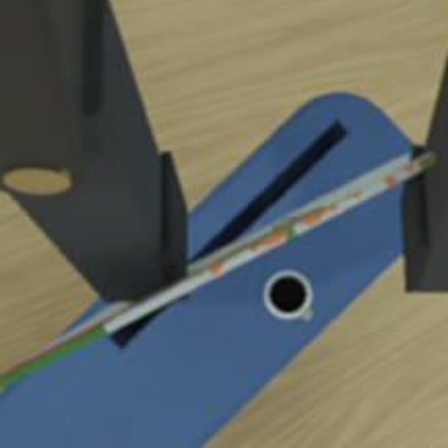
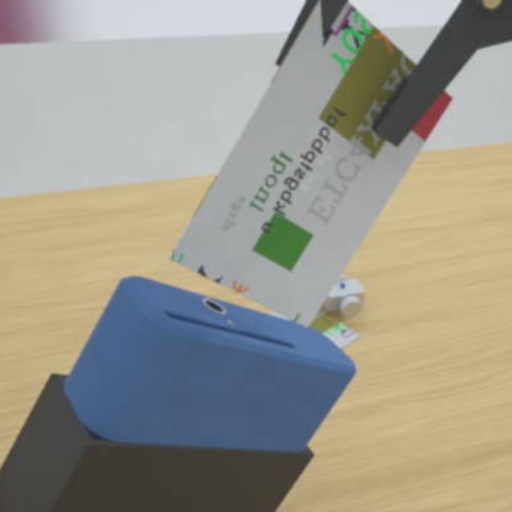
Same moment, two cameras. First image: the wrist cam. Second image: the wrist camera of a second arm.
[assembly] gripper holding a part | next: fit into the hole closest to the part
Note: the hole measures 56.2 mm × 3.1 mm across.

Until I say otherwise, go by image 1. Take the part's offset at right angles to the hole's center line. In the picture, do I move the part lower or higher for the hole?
Move it higher in the picture.
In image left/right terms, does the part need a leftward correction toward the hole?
Yes
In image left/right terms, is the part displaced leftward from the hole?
No
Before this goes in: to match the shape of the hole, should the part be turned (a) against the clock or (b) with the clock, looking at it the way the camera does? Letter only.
a
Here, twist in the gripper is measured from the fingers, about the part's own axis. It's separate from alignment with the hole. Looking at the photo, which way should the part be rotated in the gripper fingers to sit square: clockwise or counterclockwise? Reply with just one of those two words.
clockwise
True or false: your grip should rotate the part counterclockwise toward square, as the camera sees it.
False
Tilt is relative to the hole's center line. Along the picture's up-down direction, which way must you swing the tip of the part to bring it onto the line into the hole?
Downward
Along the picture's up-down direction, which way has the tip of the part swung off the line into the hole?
Upward
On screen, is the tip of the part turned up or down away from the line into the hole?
up
